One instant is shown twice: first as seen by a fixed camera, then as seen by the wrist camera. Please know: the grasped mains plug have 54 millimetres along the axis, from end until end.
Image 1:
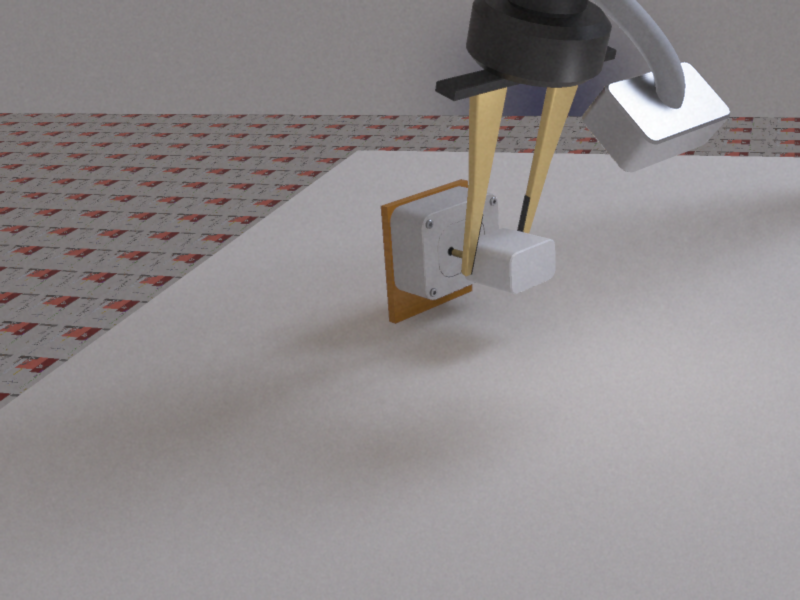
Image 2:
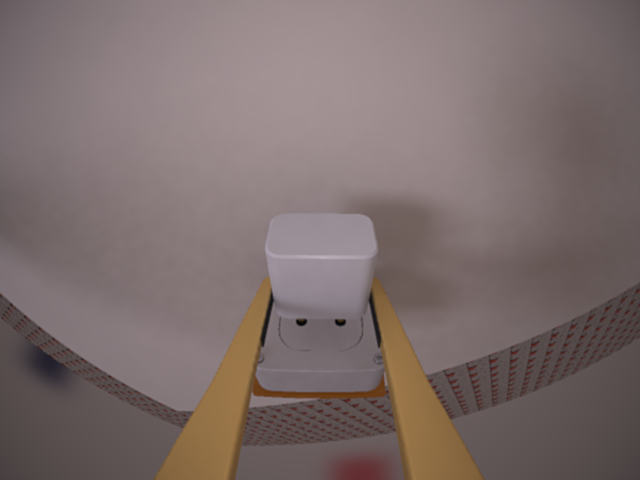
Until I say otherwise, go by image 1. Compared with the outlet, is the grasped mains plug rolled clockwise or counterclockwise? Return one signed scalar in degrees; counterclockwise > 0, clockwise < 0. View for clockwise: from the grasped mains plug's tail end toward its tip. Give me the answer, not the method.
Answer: 0
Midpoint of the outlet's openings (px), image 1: [461, 246]
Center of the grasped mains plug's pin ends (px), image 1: [465, 248]
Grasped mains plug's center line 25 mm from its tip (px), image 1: [496, 256]
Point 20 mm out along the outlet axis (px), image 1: [486, 253]
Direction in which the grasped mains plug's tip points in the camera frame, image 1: [-0.68, -0.23, 0.70]
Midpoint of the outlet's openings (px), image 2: [320, 321]
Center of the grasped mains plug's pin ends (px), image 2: [321, 318]
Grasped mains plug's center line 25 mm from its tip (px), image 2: [321, 285]
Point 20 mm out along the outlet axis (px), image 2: [320, 296]
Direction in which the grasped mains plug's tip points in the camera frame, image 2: [0.00, 0.75, 0.66]
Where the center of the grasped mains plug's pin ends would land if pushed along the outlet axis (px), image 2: [321, 321]
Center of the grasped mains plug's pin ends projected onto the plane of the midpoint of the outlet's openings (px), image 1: [461, 247]
